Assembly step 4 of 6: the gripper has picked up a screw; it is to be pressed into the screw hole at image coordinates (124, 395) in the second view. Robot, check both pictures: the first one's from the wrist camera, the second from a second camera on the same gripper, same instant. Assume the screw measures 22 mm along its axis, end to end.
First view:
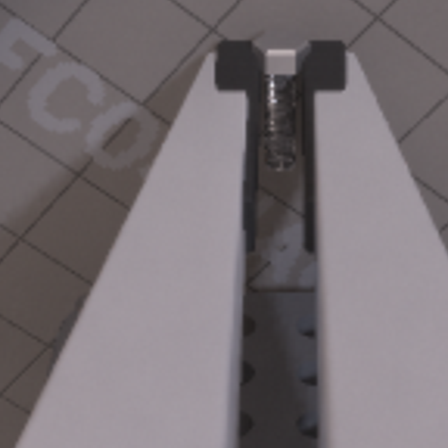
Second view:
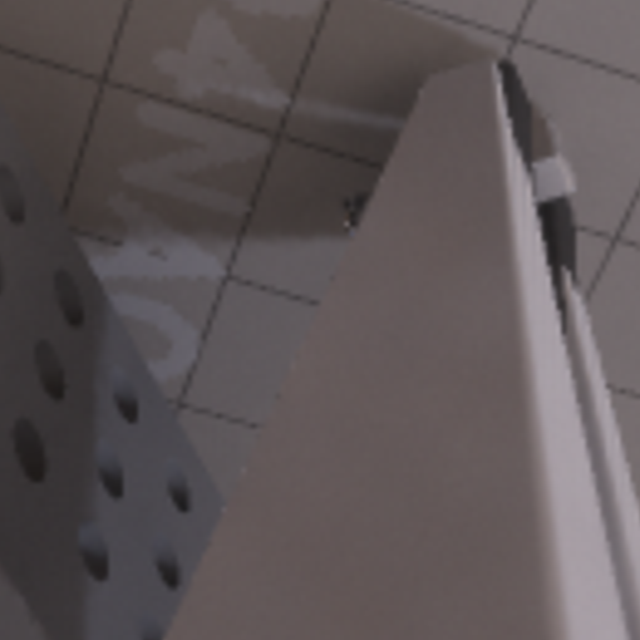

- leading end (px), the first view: (280,164)
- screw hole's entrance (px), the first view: (314,325)
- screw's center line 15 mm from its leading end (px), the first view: (280,82)
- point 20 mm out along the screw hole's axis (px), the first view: (315,231)
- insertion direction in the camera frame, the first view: [0.00, 0.88, 0.47]
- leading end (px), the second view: (350,222)
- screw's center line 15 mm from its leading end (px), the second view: (492,175)
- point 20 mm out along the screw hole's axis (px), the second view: (308,340)
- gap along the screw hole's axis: 26.3 mm
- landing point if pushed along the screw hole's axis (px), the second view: (113,296)
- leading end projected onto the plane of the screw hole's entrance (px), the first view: (280,288)
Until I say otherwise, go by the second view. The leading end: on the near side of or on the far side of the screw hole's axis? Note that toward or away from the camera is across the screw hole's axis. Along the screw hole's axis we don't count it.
far side
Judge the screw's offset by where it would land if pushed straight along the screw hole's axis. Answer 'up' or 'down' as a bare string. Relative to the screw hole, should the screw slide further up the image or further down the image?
down
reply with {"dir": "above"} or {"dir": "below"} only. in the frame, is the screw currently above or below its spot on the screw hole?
{"dir": "above"}
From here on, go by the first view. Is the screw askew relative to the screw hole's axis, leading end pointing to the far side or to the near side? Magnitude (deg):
2° to the near side
